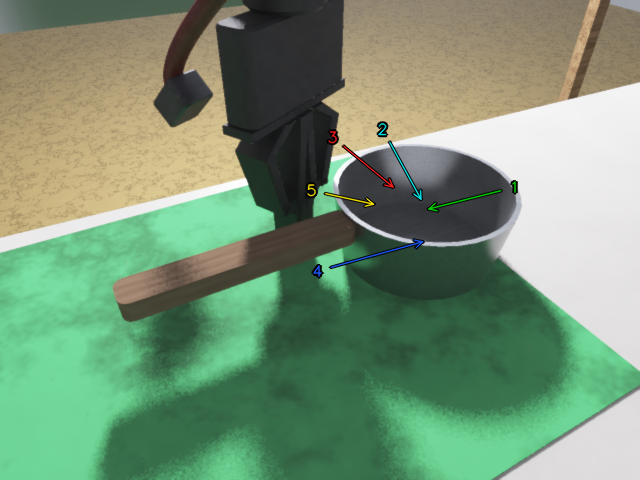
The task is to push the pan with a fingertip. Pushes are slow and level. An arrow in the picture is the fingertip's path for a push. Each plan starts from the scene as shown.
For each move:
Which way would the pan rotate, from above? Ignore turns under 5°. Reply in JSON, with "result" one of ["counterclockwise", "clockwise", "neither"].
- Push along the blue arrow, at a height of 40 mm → {"result": "counterclockwise"}
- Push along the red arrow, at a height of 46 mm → {"result": "neither"}
